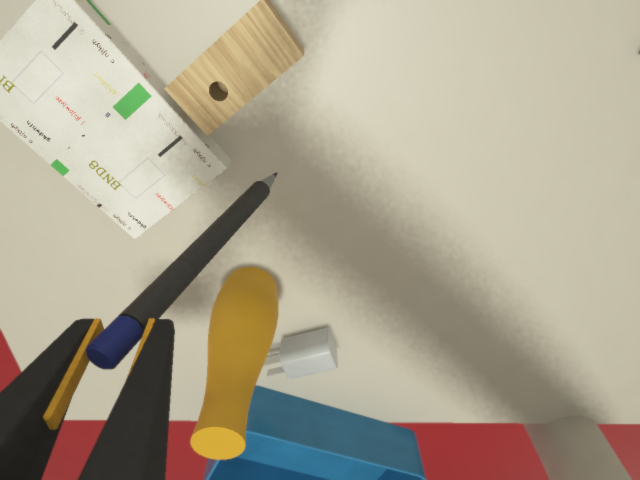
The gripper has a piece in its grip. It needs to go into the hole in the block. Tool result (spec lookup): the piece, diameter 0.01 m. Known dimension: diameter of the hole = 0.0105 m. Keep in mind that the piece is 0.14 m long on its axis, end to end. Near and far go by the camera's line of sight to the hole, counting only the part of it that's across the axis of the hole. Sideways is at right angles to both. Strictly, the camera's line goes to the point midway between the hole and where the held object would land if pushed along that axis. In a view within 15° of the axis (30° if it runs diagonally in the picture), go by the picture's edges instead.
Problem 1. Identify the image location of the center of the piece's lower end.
(276, 173)

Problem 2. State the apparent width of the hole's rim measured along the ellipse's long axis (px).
21

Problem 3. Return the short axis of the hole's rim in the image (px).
18

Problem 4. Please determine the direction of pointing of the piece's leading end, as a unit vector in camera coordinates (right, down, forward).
[0.27, -0.51, 0.82]

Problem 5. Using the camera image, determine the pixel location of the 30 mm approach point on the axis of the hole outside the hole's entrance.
(206, 103)

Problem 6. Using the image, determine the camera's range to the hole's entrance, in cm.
24.4 cm

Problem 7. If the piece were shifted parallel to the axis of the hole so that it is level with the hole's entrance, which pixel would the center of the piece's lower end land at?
(278, 162)

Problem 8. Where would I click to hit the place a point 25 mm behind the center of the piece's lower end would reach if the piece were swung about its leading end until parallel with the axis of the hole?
(272, 191)

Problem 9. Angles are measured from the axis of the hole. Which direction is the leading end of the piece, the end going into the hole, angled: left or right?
right

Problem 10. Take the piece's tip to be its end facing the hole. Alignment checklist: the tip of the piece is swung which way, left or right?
right

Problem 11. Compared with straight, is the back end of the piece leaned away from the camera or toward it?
Away from the camera

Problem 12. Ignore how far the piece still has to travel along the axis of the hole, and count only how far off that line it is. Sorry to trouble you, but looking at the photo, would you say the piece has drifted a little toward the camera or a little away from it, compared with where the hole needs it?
away

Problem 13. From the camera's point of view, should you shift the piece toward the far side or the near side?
The near side
